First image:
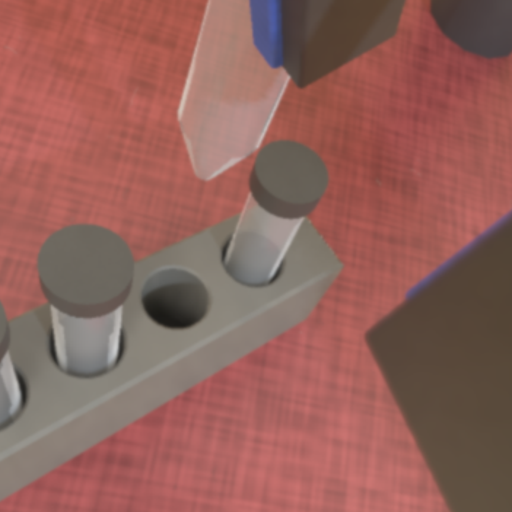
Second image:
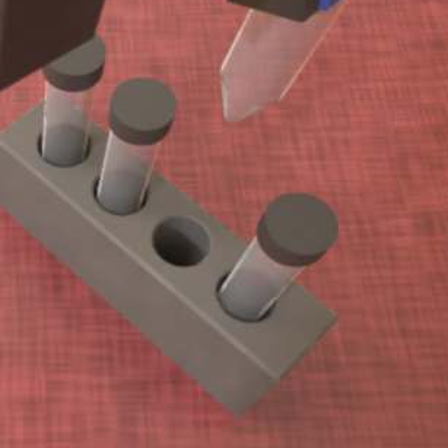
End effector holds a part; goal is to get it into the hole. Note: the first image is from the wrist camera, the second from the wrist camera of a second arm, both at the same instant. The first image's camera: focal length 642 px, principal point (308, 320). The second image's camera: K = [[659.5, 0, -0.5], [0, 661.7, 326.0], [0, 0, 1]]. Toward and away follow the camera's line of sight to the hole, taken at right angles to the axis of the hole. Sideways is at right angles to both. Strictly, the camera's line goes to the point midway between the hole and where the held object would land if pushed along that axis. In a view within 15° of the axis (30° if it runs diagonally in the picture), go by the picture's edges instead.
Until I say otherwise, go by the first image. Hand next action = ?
Swing the part's back end 3° left and 3° toward the camera, pivoting on its tip. Move the part 1.4 mm away from the camera. Then push it straight in.
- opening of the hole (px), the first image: (176, 297)
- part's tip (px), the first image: (203, 171)
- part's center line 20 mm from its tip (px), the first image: (231, 96)
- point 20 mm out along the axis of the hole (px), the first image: (185, 261)
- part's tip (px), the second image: (232, 115)
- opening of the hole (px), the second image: (181, 240)
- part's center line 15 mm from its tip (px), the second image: (257, 72)
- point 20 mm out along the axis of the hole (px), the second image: (198, 206)
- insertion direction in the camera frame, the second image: [0.02, 0.38, 0.93]
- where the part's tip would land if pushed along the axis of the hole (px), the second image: (177, 237)
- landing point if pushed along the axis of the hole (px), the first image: (171, 300)
